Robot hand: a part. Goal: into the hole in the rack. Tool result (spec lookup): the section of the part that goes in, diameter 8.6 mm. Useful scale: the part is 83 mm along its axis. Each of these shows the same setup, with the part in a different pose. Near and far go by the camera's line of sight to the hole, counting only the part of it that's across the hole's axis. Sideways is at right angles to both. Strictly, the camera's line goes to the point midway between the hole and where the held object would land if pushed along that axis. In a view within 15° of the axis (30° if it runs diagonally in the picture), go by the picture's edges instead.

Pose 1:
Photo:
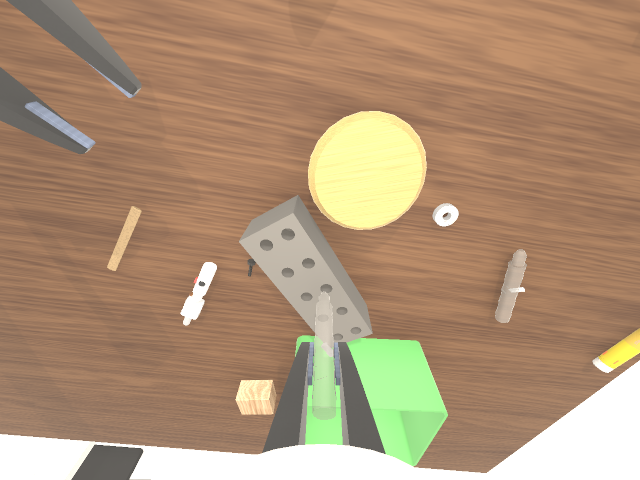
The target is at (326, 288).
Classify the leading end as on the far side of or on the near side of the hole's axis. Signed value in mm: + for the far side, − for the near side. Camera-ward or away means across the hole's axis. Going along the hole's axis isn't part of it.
1
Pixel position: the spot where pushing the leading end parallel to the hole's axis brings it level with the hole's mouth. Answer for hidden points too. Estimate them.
(324, 289)
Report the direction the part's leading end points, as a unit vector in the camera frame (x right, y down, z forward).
[0.01, -0.50, 0.86]

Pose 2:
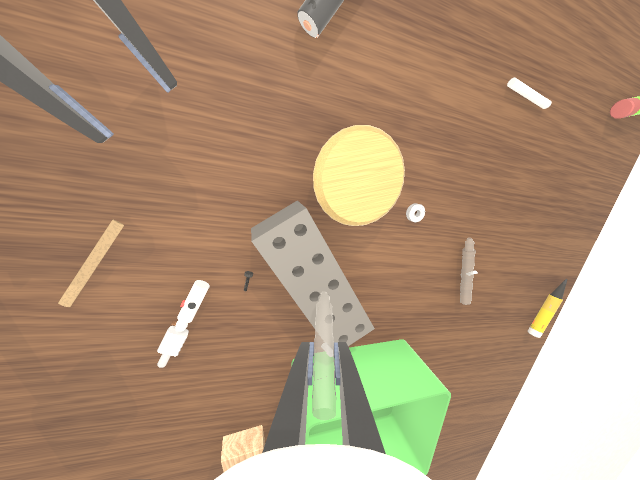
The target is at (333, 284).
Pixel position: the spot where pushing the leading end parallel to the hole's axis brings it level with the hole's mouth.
(320, 287)
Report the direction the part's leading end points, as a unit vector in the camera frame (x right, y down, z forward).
[0.01, -0.51, 0.86]

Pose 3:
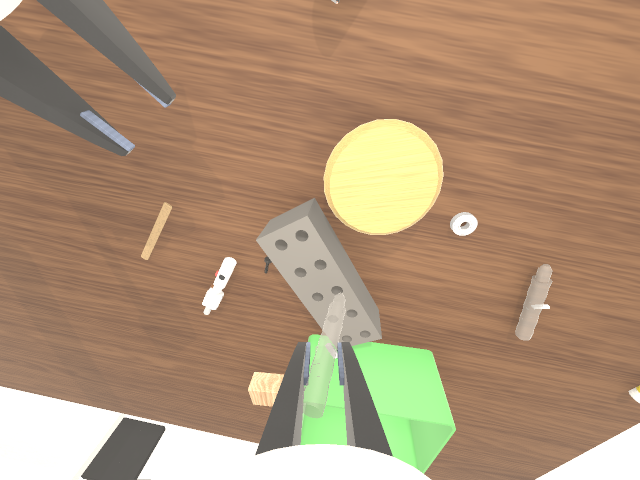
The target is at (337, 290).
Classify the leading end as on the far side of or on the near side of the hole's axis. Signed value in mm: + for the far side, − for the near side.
-3
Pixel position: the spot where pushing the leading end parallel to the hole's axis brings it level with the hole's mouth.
(341, 287)
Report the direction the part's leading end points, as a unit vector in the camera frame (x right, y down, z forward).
[0.24, -0.49, 0.84]

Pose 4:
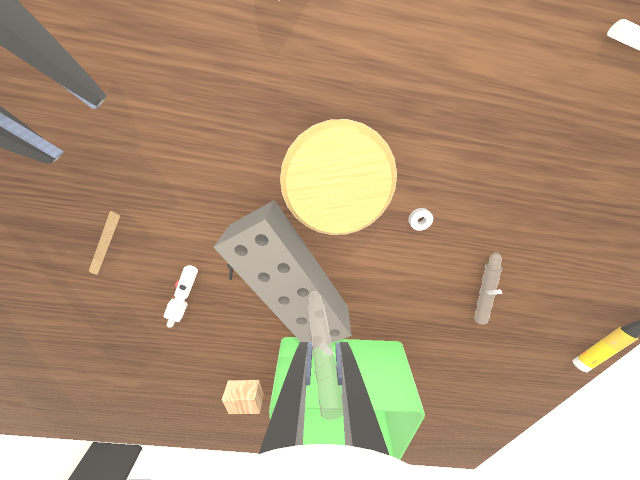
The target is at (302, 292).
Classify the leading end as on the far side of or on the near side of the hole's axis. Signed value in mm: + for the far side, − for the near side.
-5
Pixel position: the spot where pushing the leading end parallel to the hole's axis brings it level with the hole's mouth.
(314, 288)
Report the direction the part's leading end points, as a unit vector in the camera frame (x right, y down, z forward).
[-0.13, -0.52, 0.85]

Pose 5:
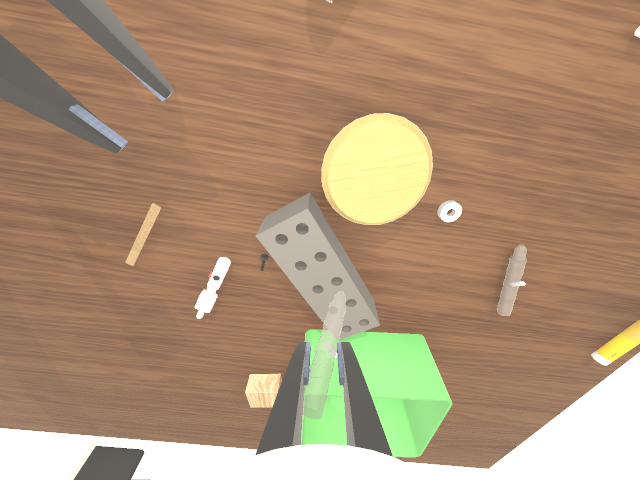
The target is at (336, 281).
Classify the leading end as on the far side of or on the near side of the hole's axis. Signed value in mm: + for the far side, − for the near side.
-2
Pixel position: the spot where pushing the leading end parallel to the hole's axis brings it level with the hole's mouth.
(340, 279)
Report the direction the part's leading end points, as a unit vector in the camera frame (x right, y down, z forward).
[0.25, -0.53, 0.81]

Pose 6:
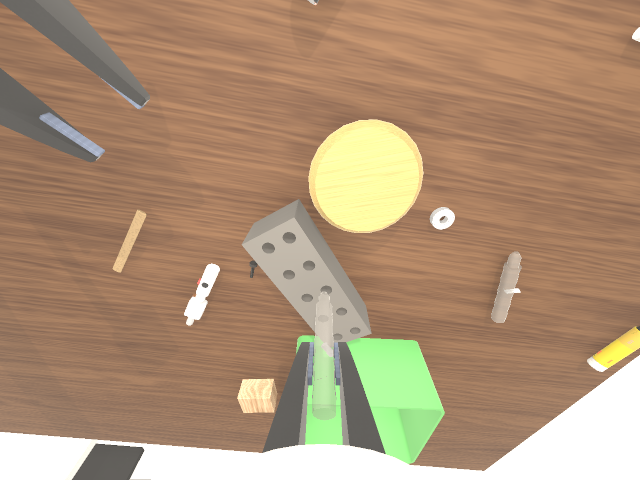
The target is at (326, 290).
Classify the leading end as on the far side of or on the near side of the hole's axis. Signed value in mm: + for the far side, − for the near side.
-4
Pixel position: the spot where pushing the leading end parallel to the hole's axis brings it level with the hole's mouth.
(324, 286)
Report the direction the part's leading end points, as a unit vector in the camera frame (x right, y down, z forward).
[0.01, -0.51, 0.86]

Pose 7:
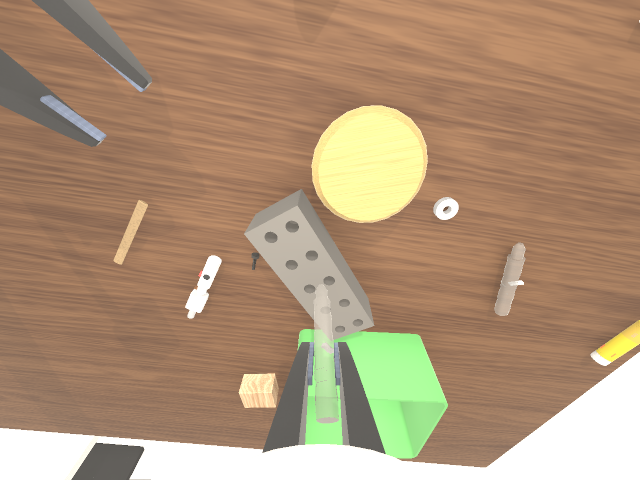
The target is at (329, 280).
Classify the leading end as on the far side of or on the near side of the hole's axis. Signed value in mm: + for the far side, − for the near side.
-5
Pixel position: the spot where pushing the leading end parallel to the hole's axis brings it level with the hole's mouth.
(321, 276)
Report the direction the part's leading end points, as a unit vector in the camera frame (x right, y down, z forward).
[-0.04, -0.66, 0.75]

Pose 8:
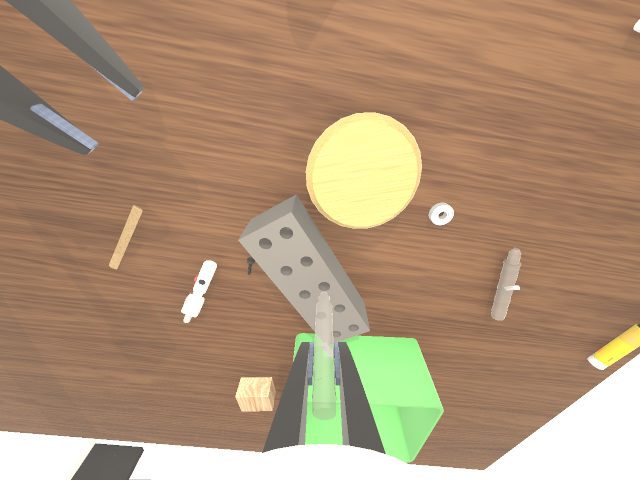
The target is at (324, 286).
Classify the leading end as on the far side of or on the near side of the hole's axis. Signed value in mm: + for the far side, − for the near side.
0
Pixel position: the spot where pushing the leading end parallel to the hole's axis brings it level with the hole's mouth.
(324, 286)
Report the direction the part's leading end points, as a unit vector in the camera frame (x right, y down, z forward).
[0.01, -0.51, 0.86]
